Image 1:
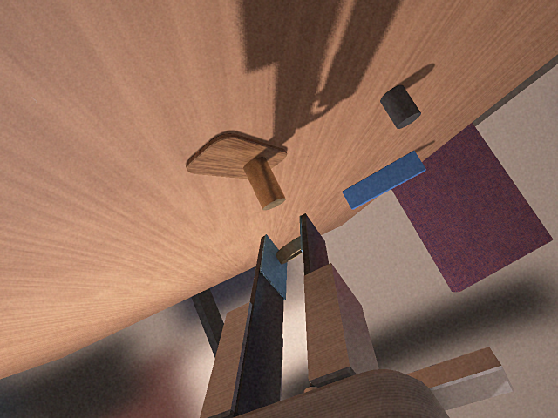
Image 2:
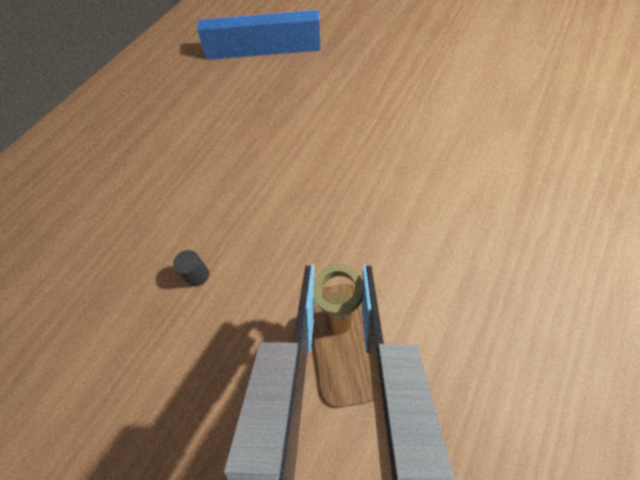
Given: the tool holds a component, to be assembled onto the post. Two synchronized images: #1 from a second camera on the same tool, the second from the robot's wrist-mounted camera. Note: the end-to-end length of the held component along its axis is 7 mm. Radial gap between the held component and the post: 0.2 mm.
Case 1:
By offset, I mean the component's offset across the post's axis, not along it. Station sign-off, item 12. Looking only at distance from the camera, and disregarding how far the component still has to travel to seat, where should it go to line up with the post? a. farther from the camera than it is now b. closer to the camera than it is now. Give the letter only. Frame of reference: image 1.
a
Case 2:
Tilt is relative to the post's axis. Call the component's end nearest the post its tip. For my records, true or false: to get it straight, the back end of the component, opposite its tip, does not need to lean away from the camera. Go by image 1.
False
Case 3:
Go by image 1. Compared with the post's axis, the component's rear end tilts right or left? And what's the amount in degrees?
right, 7 degrees
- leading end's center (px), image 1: [292, 244]
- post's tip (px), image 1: [274, 204]
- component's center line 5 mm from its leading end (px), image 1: [296, 250]
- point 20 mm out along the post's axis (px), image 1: [288, 232]
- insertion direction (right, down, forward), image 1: [-0.43, -0.88, 0.21]
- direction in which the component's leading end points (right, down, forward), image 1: [-0.53, -0.81, 0.26]
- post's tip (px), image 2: [338, 305]
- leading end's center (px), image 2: [339, 292]
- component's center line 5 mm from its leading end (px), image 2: [337, 288]
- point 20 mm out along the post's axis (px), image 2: [338, 292]
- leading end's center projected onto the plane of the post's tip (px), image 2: [338, 310]
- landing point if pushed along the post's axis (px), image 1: [272, 204]
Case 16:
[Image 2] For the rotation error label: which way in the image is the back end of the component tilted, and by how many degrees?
Left, 7°
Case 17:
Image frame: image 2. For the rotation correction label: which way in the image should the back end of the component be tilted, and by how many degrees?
Right, 7°
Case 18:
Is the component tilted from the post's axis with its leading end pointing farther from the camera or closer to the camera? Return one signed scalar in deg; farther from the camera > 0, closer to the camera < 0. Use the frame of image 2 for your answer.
1
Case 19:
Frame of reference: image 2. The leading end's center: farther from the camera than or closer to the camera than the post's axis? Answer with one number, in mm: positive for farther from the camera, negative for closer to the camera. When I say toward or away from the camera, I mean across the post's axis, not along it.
-3
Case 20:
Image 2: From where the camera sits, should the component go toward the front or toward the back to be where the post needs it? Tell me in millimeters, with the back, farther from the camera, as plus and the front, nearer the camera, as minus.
+3 mm
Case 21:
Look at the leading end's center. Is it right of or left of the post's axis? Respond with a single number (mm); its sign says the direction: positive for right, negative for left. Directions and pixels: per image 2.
0
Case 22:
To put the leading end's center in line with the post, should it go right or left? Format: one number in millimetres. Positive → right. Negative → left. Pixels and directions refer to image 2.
0
